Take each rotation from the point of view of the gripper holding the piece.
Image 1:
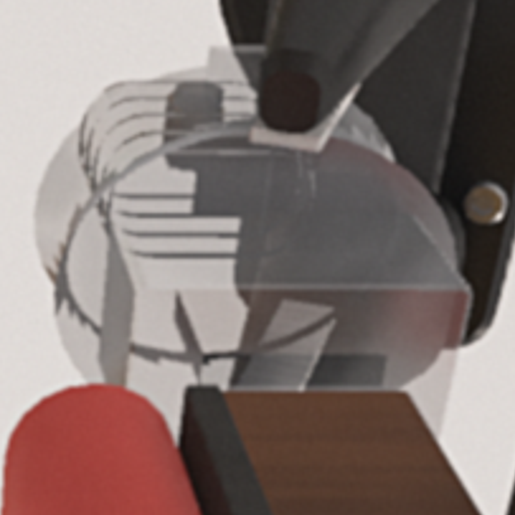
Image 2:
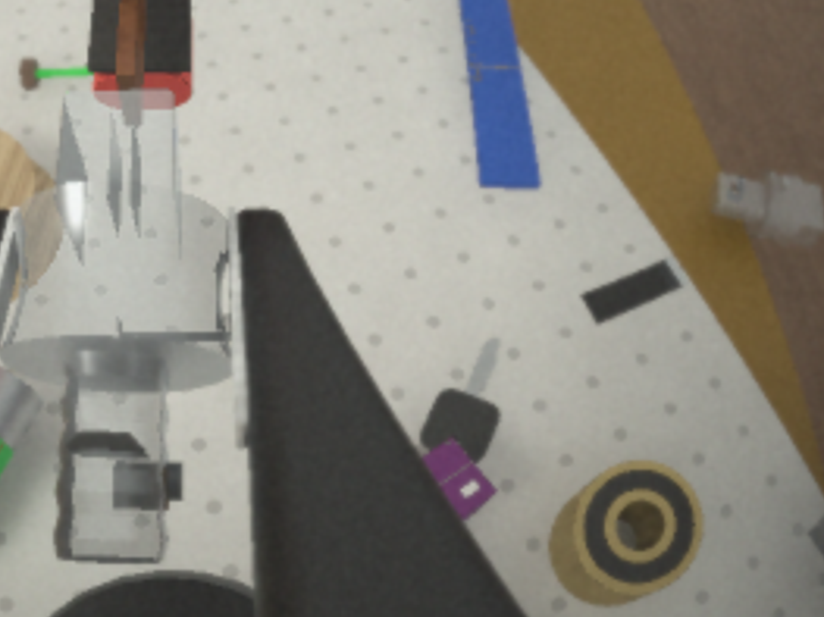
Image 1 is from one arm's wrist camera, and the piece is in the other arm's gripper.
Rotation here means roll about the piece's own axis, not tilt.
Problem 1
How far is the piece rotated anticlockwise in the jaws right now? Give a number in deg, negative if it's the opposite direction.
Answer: 0
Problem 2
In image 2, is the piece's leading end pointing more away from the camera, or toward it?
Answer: away
